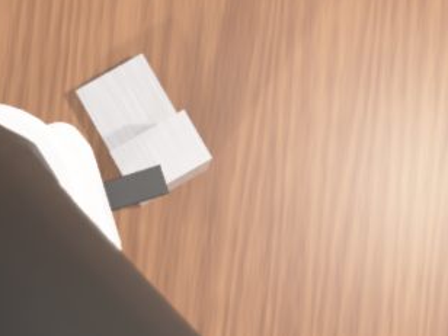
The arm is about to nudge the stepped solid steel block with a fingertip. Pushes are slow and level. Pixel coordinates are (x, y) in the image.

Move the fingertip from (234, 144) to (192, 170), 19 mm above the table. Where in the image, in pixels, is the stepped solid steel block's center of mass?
(153, 147)

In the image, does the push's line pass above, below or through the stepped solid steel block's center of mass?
Below it

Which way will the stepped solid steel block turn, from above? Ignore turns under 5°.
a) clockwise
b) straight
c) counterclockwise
a
